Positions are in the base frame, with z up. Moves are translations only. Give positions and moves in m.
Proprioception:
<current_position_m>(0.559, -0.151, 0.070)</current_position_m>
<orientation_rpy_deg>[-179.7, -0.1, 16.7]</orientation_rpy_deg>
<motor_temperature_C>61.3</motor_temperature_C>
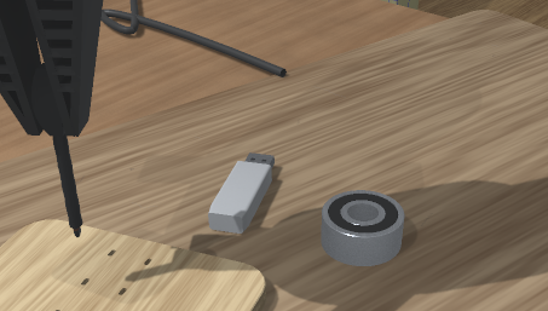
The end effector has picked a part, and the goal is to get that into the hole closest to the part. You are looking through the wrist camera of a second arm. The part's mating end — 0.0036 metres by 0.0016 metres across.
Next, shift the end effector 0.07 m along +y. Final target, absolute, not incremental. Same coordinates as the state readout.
(0.559, -0.081, 0.070)
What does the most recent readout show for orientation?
[-179.7, -0.1, 16.7]
